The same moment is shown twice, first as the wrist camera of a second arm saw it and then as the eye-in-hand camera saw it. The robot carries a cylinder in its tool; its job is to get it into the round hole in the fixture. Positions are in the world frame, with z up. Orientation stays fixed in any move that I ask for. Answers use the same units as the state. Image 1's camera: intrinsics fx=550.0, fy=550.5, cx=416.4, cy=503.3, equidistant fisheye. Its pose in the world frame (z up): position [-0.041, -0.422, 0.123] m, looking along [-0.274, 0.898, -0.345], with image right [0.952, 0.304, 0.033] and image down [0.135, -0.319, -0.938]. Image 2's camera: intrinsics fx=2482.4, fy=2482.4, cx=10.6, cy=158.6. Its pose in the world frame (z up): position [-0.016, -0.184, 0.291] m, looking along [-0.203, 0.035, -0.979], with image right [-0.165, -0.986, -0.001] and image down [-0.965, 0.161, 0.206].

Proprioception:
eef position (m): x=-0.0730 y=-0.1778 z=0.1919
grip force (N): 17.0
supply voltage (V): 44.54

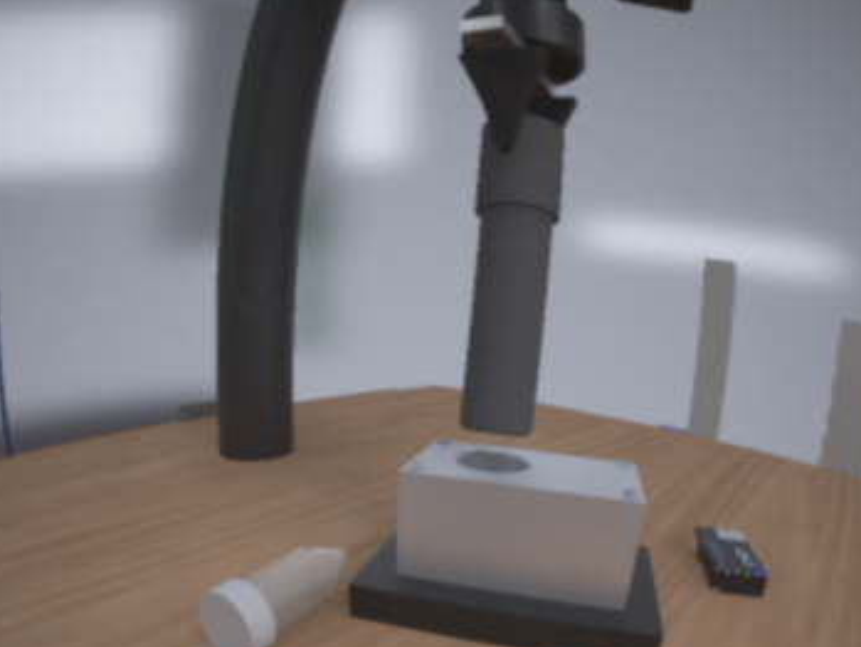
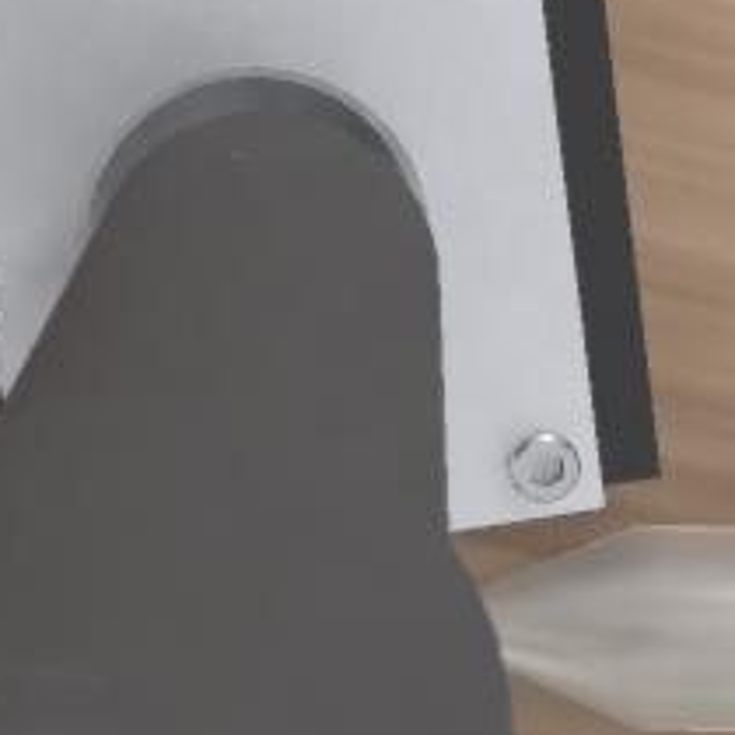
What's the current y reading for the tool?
-0.1778 m
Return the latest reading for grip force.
17.0 N
